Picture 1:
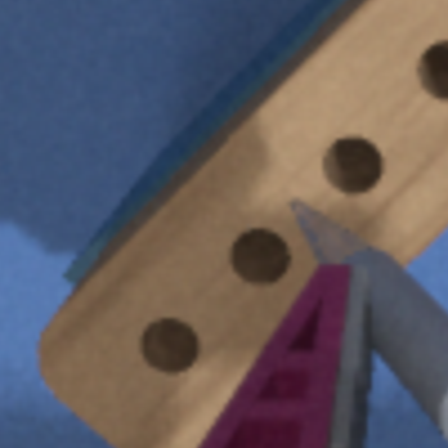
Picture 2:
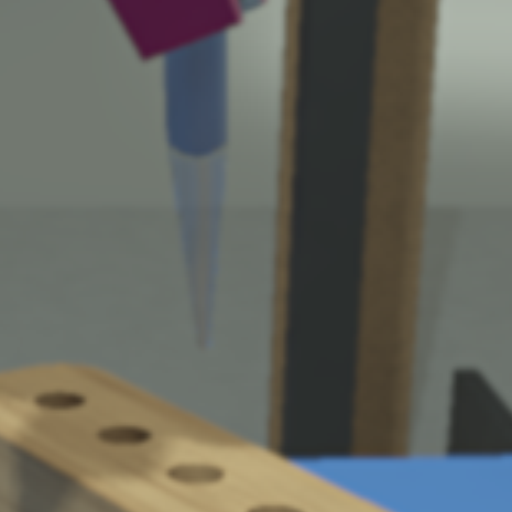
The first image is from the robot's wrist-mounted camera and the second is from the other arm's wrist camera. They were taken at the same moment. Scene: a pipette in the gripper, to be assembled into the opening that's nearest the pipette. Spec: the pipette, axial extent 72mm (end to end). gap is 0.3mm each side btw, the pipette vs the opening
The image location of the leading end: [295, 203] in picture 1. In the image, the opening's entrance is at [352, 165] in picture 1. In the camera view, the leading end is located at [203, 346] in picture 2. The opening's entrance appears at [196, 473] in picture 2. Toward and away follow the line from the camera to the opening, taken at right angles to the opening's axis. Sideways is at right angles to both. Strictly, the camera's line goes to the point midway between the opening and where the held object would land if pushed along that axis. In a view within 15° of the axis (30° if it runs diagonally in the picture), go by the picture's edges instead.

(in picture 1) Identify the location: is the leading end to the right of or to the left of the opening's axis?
Left
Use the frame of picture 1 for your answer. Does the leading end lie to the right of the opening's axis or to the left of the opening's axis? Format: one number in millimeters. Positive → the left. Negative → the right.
4.9
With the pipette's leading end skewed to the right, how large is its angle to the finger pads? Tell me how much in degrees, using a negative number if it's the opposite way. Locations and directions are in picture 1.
-21
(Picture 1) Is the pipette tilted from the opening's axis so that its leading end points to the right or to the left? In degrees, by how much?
Left, 19 deg
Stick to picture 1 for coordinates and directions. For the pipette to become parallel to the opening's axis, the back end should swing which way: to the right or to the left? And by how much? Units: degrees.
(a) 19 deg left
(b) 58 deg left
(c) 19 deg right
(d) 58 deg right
a
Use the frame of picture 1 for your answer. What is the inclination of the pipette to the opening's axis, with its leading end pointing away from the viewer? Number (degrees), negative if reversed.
9
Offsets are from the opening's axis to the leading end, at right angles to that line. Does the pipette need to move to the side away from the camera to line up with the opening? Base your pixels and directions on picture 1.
No
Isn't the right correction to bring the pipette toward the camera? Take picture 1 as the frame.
Yes
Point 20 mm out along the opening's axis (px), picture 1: [336, 209]
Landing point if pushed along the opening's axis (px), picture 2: [200, 460]
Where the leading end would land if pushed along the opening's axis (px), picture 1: [312, 167]
